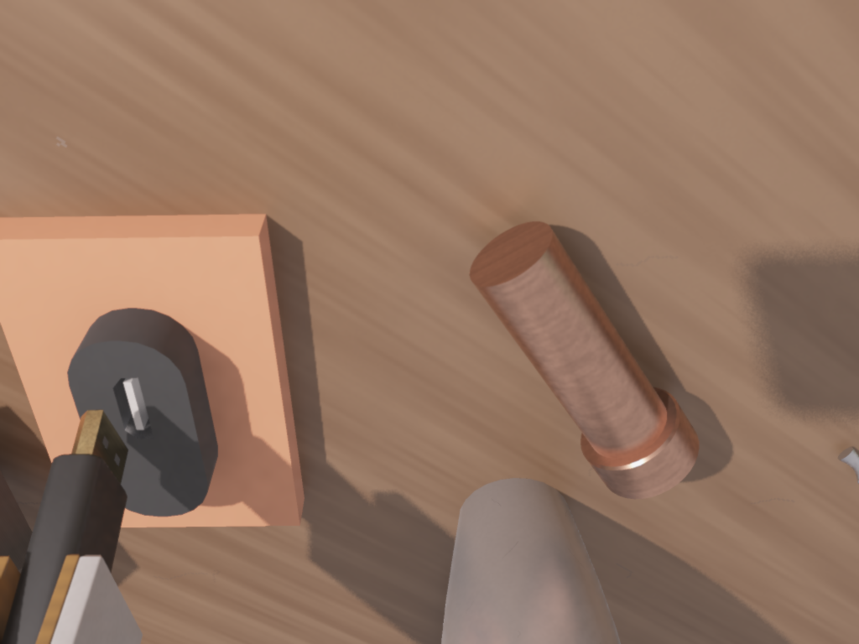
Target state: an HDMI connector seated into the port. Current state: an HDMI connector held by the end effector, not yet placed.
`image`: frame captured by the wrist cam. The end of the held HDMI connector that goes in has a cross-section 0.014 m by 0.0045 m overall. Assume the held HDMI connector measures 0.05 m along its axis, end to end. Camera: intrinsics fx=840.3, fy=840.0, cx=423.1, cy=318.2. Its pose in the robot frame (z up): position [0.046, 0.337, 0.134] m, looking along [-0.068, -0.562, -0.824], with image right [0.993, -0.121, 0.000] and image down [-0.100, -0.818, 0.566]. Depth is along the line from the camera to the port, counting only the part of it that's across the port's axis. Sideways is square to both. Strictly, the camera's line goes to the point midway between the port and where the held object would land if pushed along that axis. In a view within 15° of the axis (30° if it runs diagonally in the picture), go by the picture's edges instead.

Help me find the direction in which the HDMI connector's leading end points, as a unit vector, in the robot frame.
[0.03, 0.31, -0.95]

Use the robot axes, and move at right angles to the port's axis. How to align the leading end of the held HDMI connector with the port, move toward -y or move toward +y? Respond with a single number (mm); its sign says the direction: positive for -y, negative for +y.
0.3

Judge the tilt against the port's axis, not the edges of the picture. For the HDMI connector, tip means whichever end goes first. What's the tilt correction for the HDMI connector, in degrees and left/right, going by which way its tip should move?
9° right

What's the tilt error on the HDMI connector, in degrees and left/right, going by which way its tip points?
9° left

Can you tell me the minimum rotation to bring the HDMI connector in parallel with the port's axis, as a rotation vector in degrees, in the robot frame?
[-18, 1, 0]

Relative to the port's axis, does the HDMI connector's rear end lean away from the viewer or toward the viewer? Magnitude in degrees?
16 degrees away

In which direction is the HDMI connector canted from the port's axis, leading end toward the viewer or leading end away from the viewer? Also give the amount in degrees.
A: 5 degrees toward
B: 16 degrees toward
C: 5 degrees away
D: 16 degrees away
B

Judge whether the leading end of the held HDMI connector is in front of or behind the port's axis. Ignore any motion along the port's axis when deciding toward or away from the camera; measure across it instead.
behind

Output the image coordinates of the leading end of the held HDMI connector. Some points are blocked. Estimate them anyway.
(103, 429)

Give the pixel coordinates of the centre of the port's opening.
(132, 409)

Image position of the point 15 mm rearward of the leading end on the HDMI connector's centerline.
(84, 509)

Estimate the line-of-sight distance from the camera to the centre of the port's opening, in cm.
16.2 cm

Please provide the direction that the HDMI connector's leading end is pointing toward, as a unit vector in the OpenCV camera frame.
[-0.01, -0.80, 0.61]

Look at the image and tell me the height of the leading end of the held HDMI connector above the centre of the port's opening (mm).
5.4

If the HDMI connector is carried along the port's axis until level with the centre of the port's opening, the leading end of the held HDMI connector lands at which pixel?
(113, 409)
